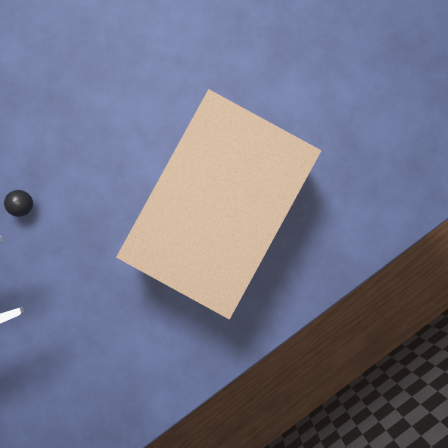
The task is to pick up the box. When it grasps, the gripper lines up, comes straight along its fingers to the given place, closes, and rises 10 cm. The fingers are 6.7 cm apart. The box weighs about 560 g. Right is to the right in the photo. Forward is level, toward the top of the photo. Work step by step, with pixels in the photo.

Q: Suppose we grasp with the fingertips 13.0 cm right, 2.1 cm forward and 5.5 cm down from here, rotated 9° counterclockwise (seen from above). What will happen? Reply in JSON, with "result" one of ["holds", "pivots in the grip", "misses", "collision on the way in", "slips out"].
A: Open fingertips: (139, 223) and (166, 278)
Their height above the table: 4.5 cm
Way in: clear.
The fingers overlap it by 2.8 cm from their tips.
They meet a corner or a slope.
That's too steep for friction to hold.
Answer: {"result": "slips out"}
